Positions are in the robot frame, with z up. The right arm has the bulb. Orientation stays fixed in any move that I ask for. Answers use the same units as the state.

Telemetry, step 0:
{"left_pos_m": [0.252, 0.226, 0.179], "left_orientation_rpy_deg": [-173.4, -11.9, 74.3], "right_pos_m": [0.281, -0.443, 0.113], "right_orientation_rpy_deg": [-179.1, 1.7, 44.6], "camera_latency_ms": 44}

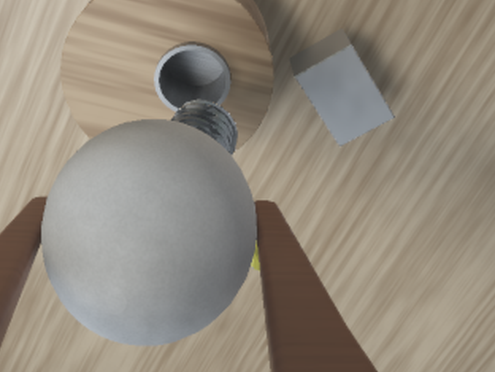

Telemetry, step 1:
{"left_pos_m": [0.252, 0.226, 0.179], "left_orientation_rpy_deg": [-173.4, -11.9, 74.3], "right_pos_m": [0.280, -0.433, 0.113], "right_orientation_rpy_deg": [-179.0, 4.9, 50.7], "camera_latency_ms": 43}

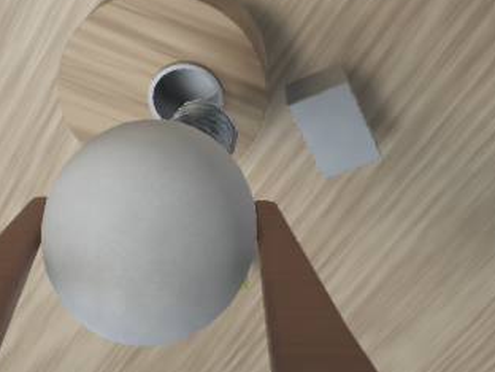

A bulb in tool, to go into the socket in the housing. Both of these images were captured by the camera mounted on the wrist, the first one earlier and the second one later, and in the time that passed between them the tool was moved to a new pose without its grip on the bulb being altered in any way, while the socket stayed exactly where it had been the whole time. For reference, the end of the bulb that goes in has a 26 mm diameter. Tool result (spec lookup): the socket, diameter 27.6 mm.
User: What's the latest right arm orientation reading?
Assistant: [-179.0, 4.9, 50.7]
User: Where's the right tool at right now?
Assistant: [0.280, -0.433, 0.113]
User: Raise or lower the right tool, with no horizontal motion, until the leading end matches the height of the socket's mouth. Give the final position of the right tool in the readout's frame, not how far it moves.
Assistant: [0.280, -0.433, 0.085]
